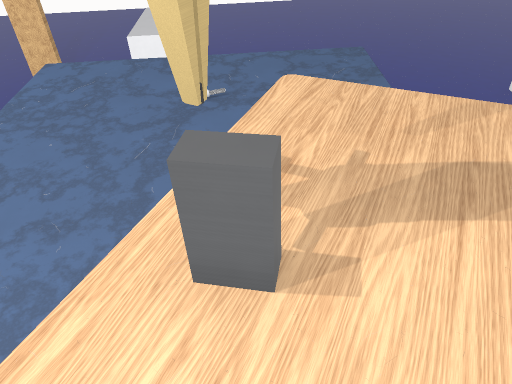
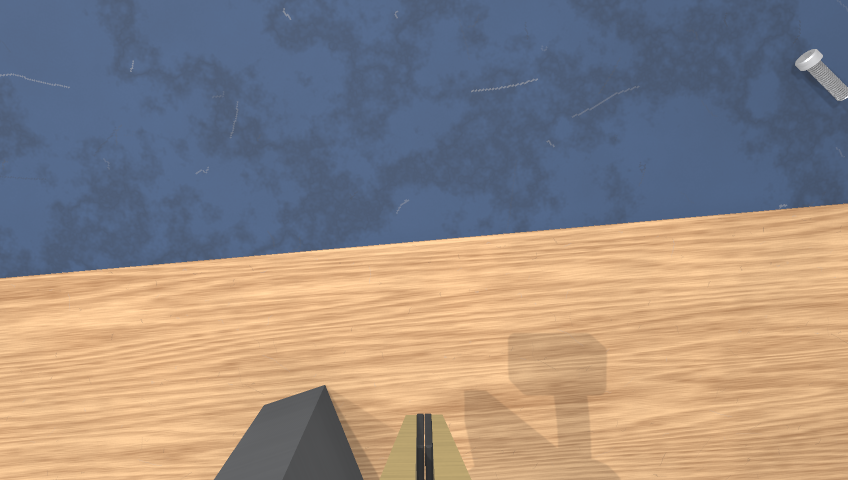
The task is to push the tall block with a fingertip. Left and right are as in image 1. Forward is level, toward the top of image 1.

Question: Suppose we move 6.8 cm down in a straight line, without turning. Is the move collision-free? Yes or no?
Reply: Yes
